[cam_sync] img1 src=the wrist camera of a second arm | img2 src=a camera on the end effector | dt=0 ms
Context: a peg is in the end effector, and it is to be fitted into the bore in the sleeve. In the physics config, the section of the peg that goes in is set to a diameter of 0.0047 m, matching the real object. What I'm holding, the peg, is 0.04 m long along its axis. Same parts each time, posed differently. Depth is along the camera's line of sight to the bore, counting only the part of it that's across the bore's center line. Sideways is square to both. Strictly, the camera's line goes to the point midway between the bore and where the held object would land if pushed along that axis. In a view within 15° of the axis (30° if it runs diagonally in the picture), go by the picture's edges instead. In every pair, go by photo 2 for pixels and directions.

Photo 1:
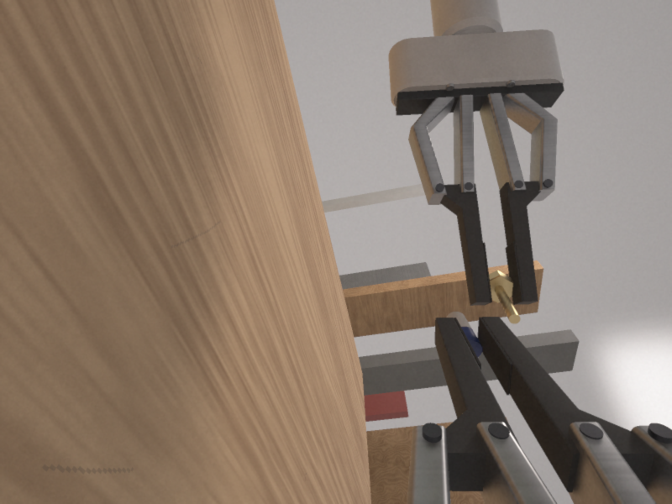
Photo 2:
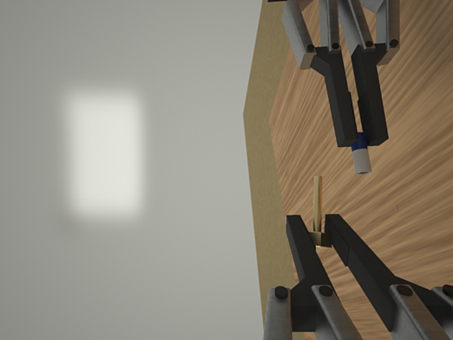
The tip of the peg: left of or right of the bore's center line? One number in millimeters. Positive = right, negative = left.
-24.2
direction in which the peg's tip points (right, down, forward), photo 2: [0.13, -0.95, 0.27]

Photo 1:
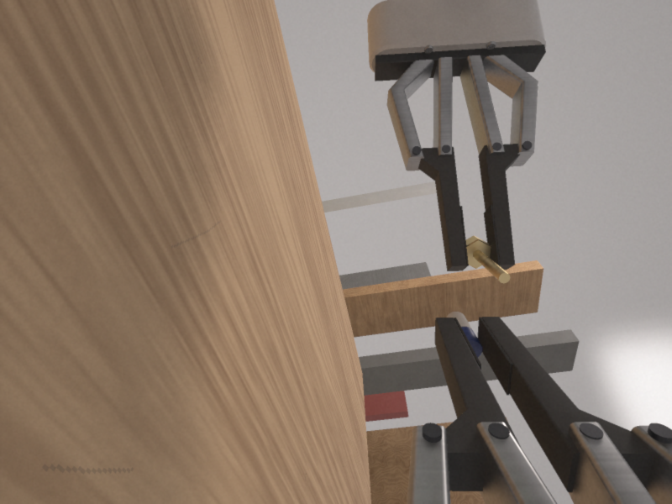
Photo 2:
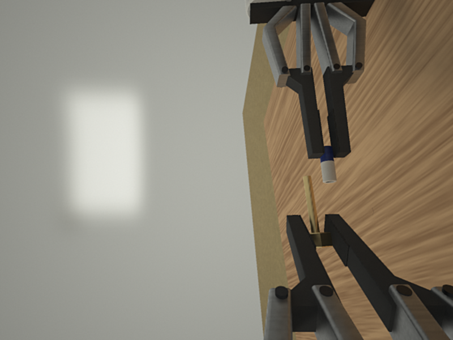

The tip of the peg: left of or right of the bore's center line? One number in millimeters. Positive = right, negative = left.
-13.0
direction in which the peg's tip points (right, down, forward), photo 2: [-0.06, -0.96, 0.28]

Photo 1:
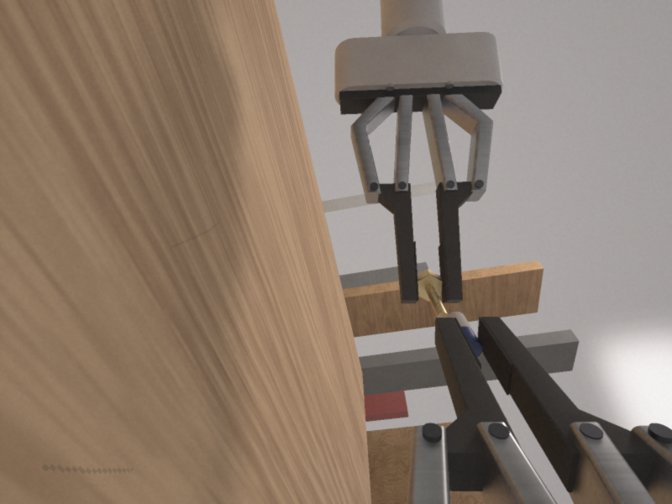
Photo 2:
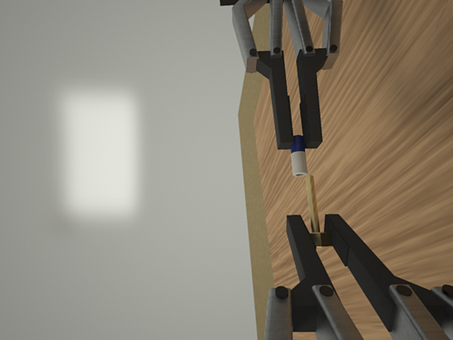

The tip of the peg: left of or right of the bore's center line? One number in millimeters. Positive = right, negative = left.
5.0

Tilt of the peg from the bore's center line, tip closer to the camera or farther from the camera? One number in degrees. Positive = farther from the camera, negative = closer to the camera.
0.0
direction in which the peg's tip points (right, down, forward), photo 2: [-0.02, -0.96, 0.28]

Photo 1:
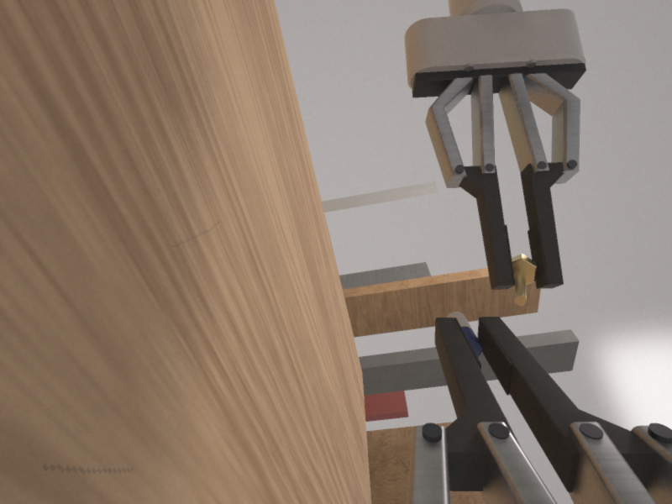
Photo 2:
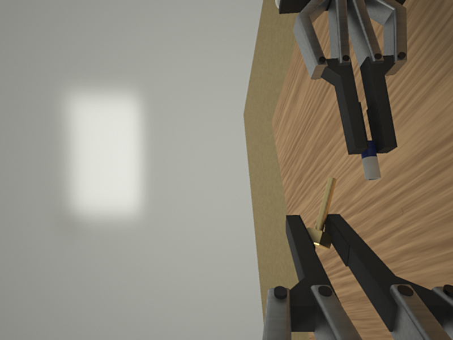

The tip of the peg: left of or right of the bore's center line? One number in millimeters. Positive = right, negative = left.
-21.6

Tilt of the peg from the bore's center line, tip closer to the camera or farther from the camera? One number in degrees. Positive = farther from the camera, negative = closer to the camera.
10.7
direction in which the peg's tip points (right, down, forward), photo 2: [0.36, -0.90, 0.26]

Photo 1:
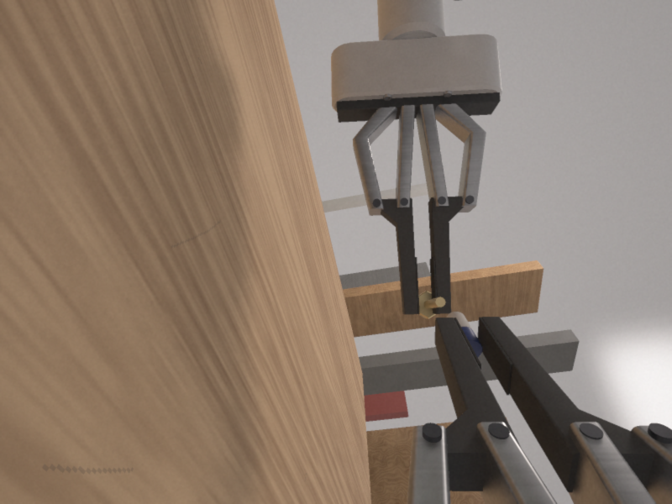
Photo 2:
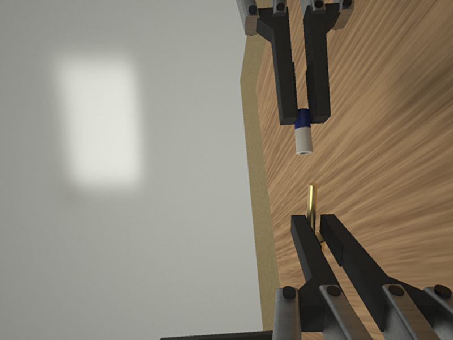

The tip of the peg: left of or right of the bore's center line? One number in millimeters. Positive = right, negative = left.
2.9

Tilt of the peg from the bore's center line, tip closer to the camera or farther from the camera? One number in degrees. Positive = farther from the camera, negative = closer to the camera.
-27.2
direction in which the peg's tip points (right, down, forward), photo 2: [-0.07, -0.94, -0.32]
